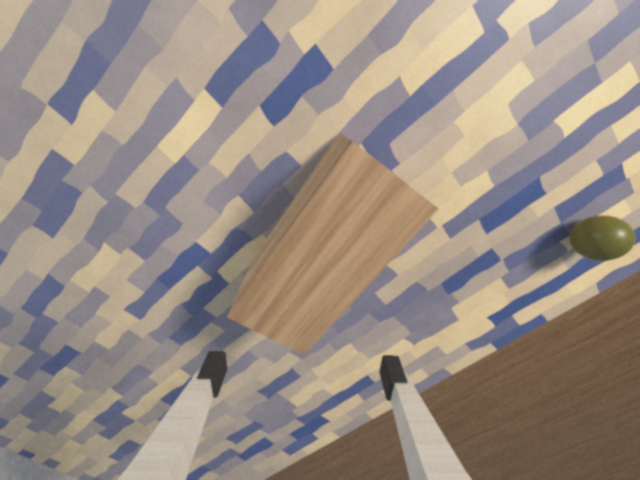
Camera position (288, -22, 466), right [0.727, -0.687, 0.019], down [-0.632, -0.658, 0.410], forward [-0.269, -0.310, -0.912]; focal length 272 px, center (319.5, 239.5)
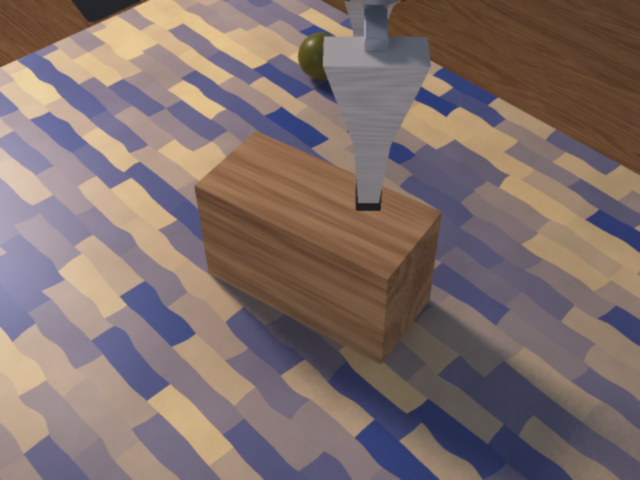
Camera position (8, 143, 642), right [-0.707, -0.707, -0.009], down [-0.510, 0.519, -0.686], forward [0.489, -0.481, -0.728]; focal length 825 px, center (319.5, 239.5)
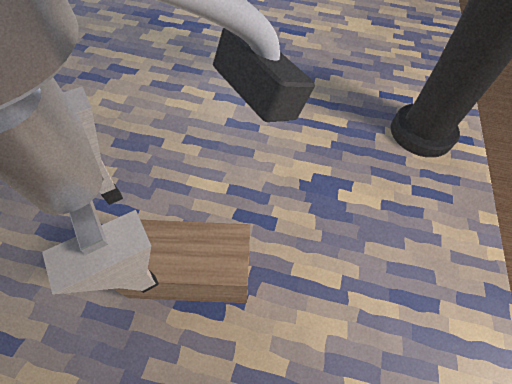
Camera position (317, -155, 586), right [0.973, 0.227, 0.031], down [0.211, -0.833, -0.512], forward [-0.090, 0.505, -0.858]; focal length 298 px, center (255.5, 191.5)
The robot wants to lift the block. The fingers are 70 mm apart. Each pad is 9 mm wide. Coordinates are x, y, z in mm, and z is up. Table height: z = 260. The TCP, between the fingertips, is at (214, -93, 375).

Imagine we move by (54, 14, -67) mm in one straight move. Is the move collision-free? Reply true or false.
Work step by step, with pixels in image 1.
Path of the gripper's tip: (304, 361) to (354, 215)
Height above the table: 115 mm to 48 mm
After 55 mm, a finger hits the block at (273, 266).
Answer: false

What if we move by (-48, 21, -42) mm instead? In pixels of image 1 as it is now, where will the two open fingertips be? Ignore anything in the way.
(170, 326) and (284, 329)

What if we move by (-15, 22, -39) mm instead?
(199, 298) and (321, 302)

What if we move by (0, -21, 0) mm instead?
(262, 383) and (407, 386)
